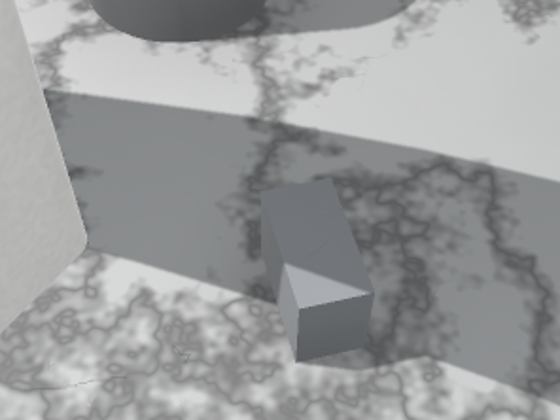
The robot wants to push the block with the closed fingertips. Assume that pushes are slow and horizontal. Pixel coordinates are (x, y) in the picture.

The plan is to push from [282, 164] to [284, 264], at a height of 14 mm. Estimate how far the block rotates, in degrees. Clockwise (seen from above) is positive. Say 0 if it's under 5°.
-19
